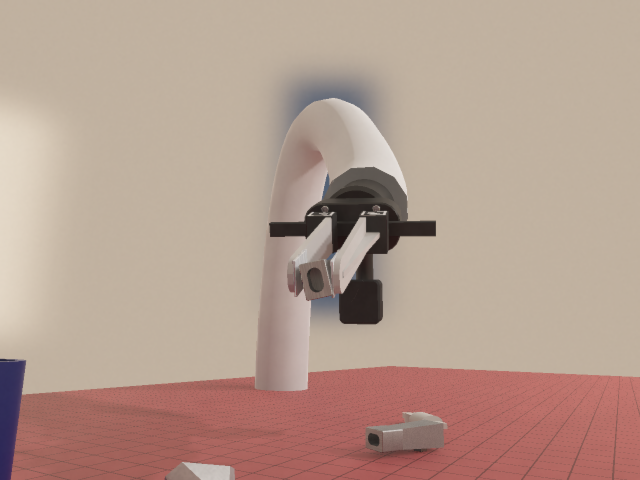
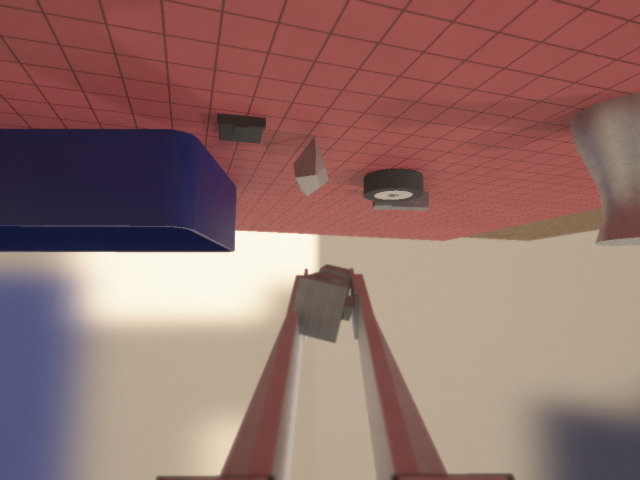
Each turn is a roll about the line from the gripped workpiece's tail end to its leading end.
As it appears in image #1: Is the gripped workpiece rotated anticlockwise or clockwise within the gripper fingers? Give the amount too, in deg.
13° anticlockwise

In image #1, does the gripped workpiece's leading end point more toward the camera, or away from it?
Toward

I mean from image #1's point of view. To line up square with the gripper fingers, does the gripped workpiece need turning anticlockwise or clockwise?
Clockwise
